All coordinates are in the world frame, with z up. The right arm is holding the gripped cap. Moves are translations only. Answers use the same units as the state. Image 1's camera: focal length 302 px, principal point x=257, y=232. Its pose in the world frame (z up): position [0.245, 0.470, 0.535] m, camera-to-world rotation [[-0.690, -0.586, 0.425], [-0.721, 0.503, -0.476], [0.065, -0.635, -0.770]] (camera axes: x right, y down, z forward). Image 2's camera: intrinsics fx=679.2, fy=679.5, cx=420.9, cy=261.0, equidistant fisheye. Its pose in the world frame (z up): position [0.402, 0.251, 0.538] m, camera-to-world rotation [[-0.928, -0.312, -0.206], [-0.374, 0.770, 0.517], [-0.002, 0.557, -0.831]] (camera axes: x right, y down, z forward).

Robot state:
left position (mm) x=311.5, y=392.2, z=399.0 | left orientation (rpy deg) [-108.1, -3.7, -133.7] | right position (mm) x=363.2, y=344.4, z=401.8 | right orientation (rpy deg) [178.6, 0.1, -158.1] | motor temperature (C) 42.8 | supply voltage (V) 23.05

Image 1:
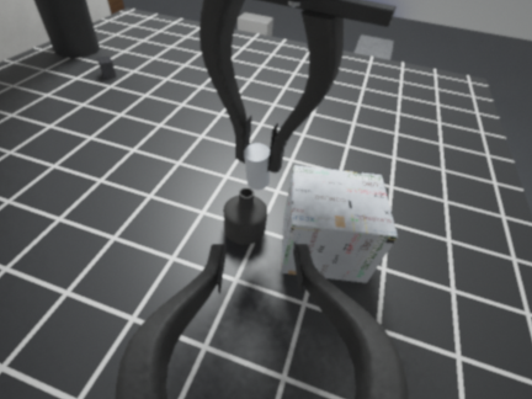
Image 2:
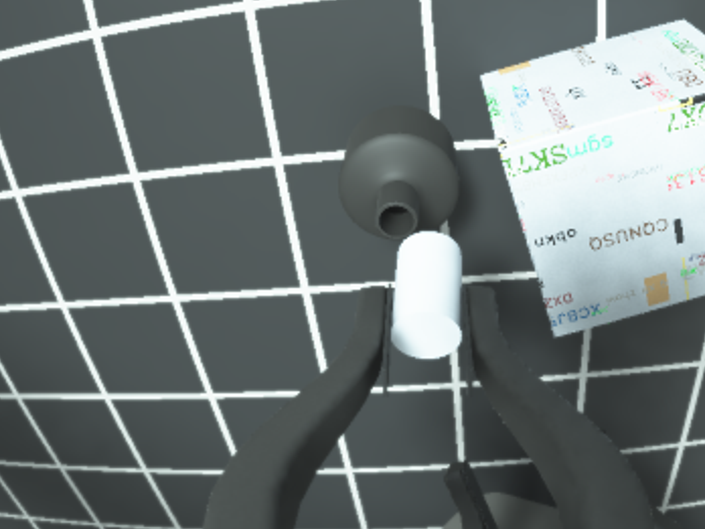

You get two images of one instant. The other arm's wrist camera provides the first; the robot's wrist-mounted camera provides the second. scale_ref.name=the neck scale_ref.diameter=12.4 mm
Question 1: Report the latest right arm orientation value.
[178.6, 0.1, -158.1]
